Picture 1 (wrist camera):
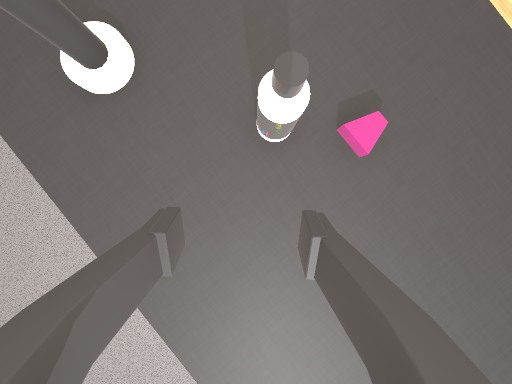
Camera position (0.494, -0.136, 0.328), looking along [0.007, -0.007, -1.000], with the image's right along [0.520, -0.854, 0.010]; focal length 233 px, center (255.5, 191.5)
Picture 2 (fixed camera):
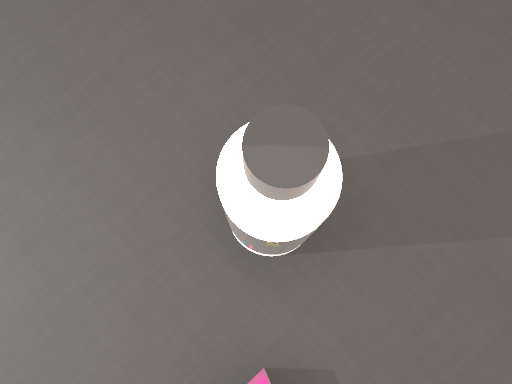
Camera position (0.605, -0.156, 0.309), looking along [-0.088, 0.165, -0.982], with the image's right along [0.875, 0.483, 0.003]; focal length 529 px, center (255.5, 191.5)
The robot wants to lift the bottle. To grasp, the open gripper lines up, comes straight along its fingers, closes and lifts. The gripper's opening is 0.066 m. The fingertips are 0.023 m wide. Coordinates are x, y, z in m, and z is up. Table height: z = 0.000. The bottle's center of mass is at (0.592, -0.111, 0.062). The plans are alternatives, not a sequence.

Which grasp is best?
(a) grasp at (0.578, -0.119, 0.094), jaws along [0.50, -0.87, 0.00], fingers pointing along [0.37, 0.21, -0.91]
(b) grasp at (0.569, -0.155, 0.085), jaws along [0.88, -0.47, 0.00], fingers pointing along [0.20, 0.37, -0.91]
(a)
